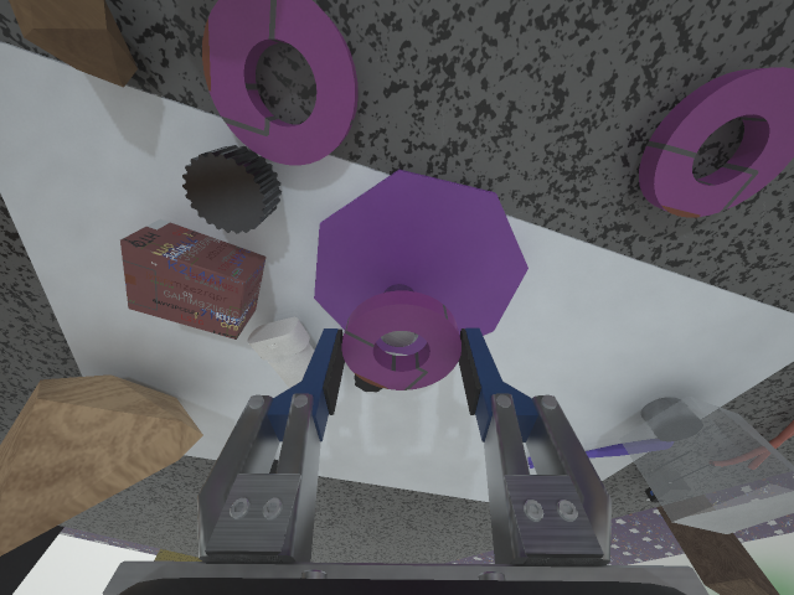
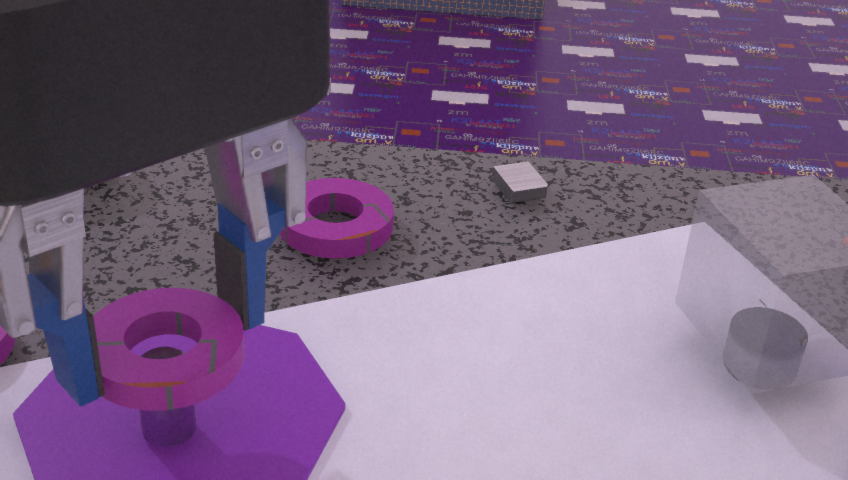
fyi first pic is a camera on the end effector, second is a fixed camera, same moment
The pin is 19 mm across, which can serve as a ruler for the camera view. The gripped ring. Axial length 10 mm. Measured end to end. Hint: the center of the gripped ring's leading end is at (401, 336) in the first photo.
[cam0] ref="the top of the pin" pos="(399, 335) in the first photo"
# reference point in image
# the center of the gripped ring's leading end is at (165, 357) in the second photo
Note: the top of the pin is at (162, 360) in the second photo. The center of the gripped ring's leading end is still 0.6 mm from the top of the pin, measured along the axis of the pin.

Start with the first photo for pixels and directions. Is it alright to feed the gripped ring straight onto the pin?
Yes. It's lined up and straight, so push it straight on.
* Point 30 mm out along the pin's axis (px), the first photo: (398, 387)
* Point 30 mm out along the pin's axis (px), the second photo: (155, 289)
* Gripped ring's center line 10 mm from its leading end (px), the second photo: (163, 334)
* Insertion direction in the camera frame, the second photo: [-0.05, 0.83, 0.55]
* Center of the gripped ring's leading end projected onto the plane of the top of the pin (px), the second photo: (165, 359)
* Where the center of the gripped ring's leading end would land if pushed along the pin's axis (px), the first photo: (401, 336)
